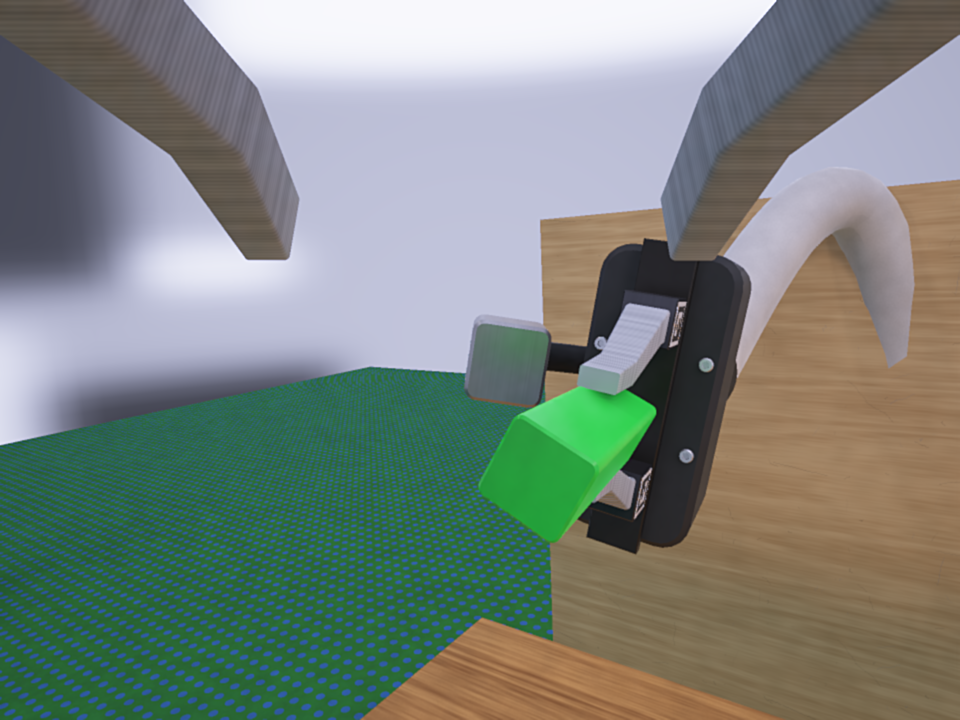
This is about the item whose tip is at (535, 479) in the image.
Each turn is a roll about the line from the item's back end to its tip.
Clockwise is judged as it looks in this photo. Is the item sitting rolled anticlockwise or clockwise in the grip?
clockwise
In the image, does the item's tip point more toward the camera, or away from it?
toward
